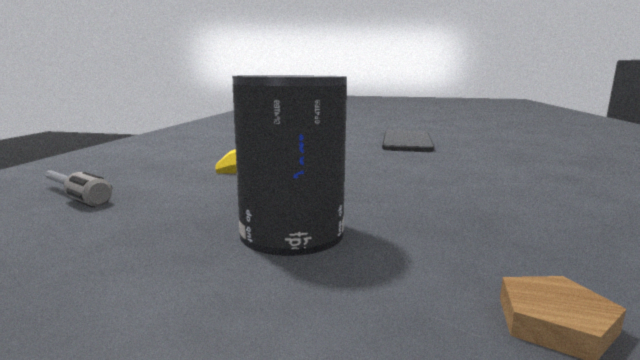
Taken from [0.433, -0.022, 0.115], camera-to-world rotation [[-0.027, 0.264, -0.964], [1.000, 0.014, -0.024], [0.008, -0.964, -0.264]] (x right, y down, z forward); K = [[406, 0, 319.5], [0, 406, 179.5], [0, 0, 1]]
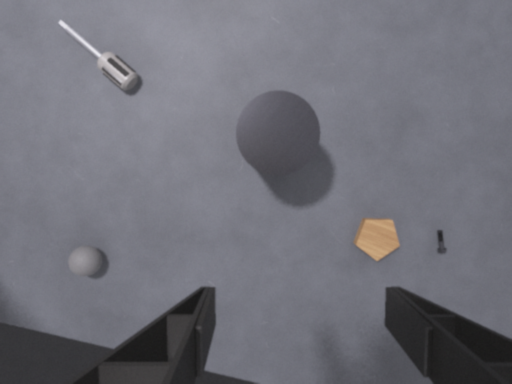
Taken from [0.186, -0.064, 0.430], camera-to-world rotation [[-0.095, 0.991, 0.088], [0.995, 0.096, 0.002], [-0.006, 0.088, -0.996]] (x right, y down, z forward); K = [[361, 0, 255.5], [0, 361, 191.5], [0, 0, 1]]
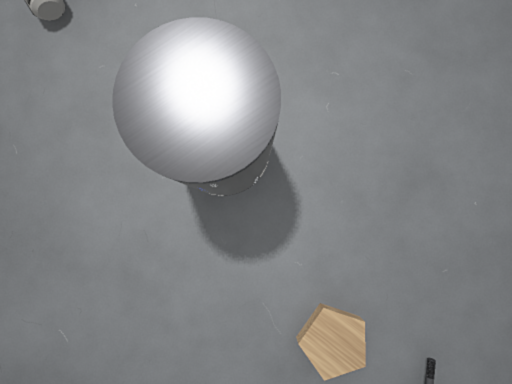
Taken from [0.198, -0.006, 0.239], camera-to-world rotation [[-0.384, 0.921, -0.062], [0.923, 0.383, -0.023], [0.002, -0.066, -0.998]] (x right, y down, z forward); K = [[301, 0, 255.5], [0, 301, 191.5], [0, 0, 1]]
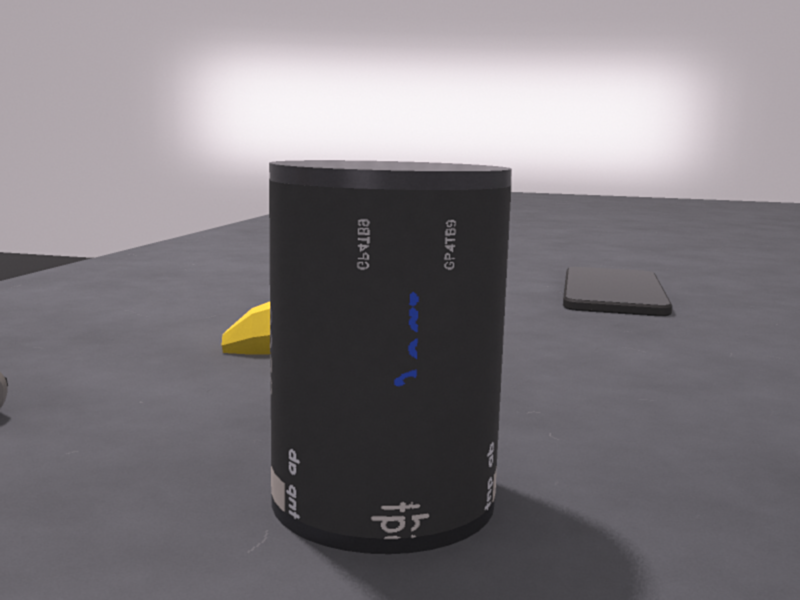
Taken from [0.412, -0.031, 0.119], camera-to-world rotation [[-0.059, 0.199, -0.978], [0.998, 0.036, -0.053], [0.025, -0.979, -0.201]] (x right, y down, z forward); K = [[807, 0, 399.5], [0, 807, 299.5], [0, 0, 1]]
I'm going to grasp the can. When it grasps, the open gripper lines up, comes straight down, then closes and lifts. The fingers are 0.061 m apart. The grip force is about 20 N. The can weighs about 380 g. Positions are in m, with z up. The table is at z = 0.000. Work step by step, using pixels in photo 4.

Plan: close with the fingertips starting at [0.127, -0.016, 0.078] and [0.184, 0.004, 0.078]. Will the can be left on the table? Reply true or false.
Open fingertips: [487, 255] and [569, 287]
Their height above the table: 0.078 m
Way in: clear.
The fingers overlap it by 0.032 m from their tips.
They meet a corner or a slope.
That's too steep for friction to hold.
Answer: true
